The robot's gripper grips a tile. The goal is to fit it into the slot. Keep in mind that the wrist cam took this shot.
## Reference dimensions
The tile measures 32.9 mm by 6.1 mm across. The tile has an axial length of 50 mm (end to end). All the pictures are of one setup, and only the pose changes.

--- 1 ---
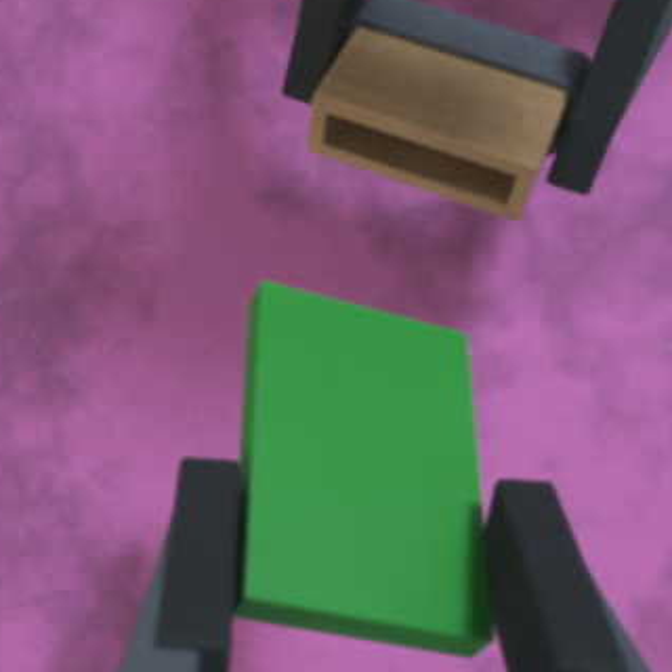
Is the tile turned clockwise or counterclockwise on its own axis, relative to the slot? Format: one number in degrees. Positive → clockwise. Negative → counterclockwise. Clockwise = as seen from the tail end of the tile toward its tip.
15
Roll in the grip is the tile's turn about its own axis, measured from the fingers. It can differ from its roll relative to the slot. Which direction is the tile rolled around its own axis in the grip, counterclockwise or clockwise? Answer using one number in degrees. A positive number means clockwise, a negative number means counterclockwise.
15
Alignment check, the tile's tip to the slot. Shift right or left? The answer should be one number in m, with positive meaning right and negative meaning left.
-0.003
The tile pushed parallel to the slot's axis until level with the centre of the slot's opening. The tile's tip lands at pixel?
(429, 177)

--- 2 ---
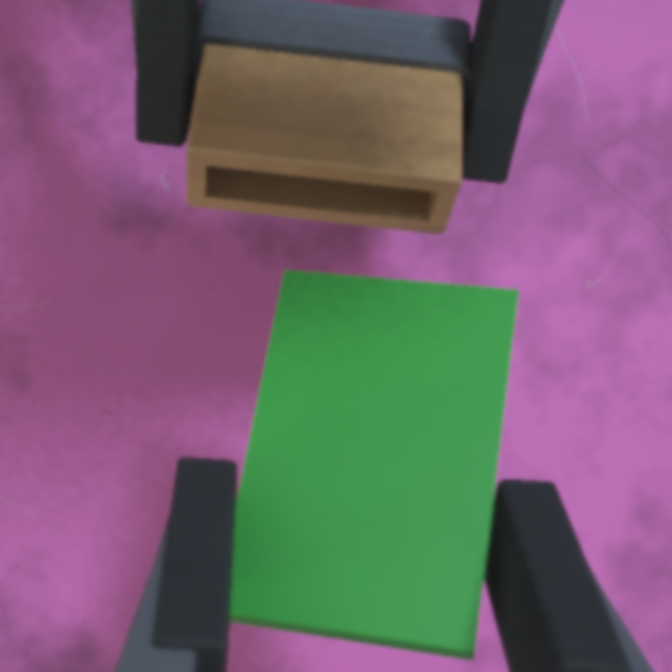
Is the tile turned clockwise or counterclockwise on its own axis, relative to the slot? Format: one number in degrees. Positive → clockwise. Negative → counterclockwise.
-12
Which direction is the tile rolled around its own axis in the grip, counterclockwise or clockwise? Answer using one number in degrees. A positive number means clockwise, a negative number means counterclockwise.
-13
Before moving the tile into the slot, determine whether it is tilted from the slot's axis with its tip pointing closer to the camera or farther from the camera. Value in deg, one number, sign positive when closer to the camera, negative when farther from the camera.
9
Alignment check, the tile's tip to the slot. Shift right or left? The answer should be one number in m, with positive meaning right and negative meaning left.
-0.012
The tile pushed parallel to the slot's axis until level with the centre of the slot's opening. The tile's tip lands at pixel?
(402, 224)

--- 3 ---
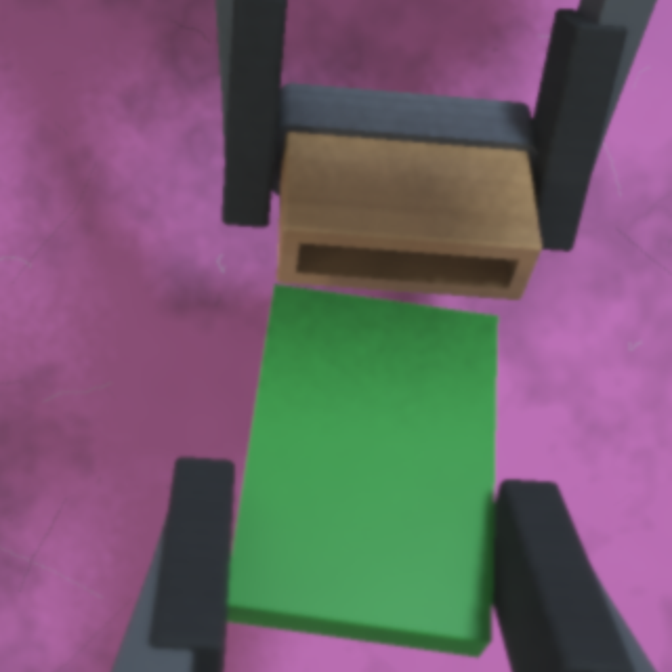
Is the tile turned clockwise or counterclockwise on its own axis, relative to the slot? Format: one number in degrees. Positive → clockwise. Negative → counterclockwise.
0
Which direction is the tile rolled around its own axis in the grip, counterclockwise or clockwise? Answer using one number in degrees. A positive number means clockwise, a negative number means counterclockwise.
0
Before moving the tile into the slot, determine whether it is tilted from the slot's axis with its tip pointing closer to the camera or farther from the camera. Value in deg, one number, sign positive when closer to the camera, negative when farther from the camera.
3
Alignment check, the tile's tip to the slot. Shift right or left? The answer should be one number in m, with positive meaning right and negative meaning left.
0.004
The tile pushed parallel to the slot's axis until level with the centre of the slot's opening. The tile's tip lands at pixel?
(381, 268)

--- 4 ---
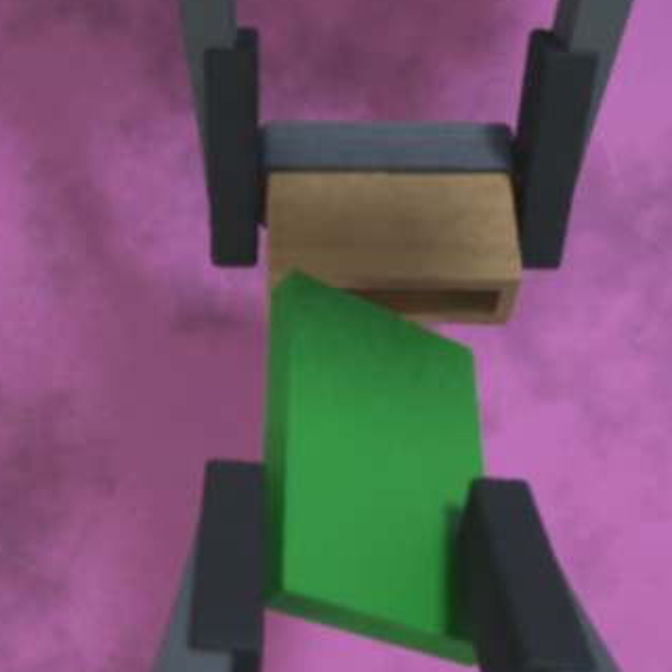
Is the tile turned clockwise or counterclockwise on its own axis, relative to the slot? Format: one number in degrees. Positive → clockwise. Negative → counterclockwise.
31
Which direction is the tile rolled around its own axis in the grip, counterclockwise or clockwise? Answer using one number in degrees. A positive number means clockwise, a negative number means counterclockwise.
27
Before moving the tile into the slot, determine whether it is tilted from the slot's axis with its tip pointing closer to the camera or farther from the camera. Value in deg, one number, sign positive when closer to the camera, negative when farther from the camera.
-4
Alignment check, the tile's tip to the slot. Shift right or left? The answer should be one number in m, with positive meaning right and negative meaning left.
0.003
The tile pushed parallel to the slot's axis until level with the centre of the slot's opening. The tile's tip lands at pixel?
(373, 290)

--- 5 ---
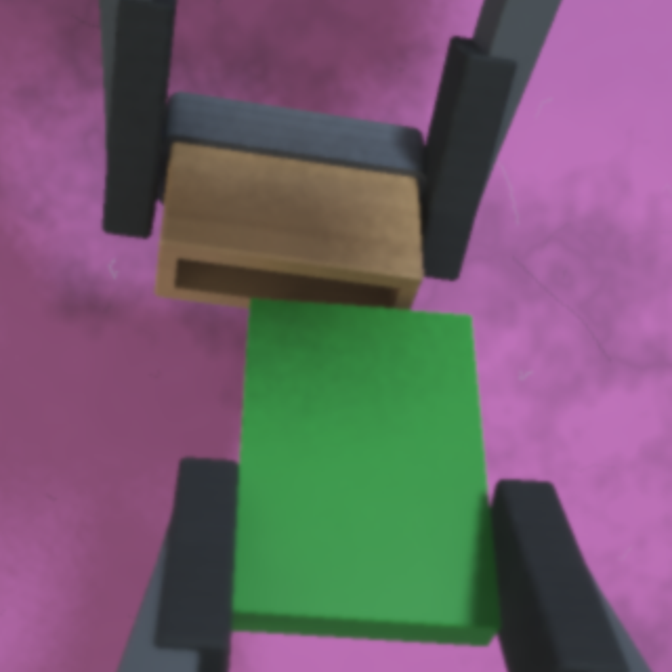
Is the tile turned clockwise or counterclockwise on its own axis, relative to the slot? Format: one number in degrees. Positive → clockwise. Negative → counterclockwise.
-5
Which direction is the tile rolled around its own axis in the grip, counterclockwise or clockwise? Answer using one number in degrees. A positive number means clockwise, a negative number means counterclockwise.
0
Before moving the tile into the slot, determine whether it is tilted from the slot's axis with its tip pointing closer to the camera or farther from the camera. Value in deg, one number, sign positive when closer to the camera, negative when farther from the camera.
0
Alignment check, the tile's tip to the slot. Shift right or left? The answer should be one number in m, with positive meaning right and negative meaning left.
-0.011
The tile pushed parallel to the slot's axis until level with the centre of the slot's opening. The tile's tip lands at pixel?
(358, 305)

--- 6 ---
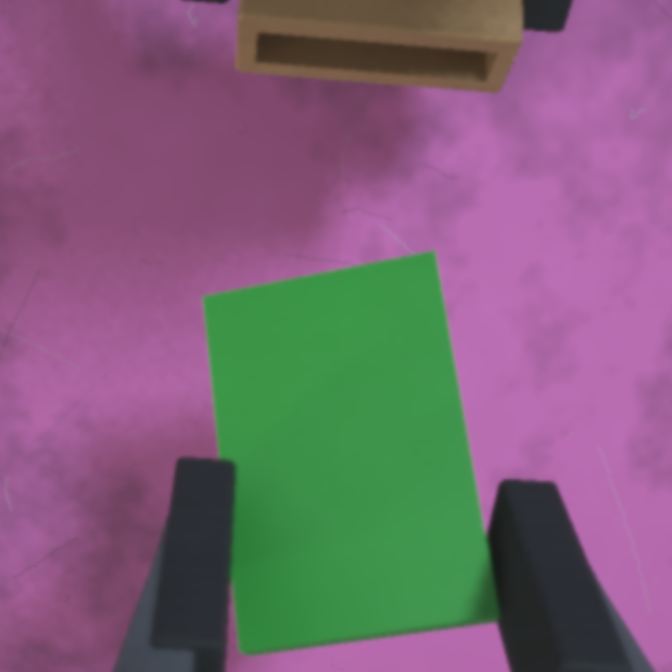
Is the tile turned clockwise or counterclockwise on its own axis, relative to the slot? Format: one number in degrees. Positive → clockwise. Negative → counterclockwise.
-15
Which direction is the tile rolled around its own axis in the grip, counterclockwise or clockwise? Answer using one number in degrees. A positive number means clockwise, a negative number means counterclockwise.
-15
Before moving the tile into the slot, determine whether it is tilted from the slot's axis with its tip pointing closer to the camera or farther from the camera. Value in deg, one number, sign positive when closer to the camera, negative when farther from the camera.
0
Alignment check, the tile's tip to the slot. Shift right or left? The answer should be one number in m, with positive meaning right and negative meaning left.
0.006
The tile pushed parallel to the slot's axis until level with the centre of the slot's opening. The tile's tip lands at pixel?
(328, 100)

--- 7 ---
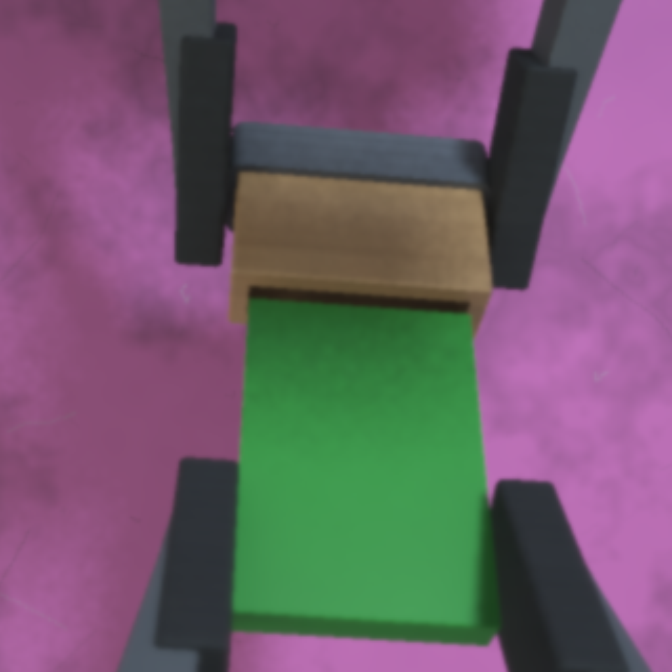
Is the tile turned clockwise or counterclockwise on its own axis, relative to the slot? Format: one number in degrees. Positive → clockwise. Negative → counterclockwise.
0
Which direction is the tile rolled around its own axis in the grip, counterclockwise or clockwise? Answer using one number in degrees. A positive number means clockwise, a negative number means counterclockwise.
0
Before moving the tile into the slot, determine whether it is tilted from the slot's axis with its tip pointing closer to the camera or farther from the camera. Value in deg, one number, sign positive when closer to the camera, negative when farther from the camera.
0
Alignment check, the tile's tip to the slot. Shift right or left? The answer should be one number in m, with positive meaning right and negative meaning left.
0.000
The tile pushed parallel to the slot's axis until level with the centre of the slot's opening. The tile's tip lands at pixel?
(357, 307)

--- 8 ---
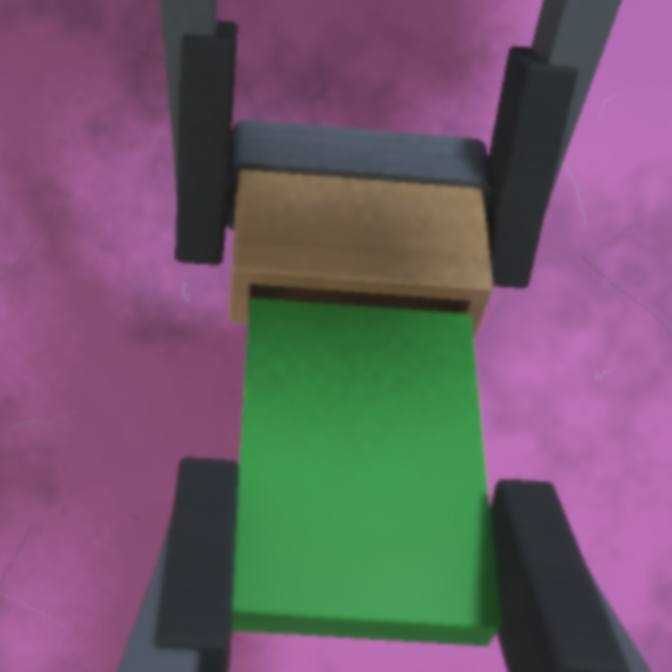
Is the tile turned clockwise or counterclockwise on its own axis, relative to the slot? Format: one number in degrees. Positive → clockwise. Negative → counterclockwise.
0
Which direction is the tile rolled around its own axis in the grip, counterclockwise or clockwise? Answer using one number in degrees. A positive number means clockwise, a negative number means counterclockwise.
0
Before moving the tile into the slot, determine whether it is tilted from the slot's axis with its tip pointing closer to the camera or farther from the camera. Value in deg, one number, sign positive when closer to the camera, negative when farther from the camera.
0
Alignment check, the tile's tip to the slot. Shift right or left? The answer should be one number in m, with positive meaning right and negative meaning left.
0.000
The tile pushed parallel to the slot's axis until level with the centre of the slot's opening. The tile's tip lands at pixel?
(357, 306)
